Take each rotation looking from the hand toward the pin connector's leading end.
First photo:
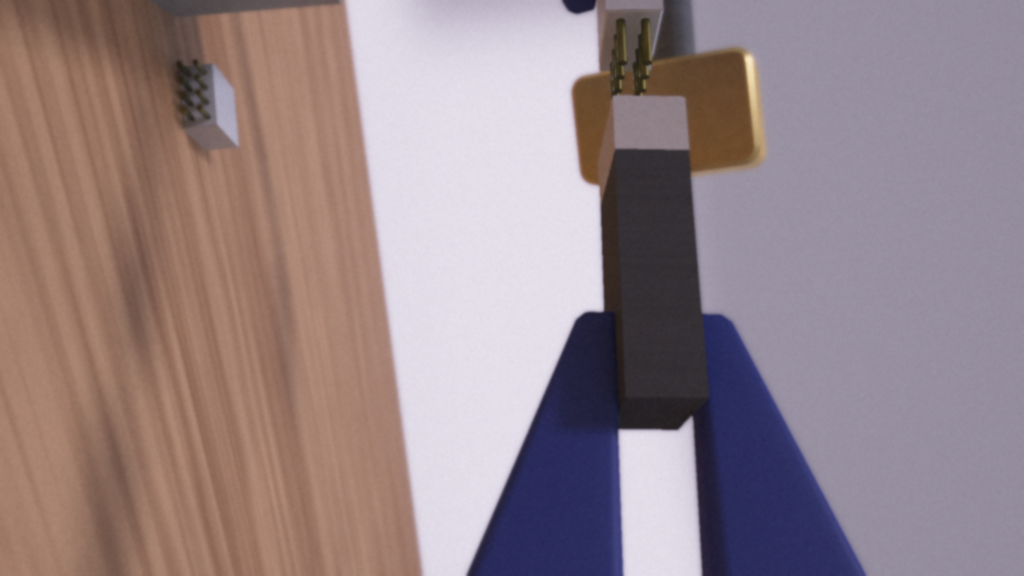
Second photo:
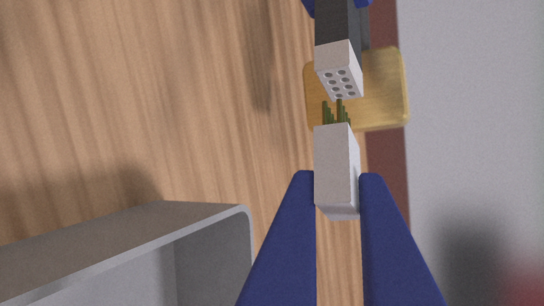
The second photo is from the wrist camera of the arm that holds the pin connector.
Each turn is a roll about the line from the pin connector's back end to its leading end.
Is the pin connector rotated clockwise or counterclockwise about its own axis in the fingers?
counterclockwise
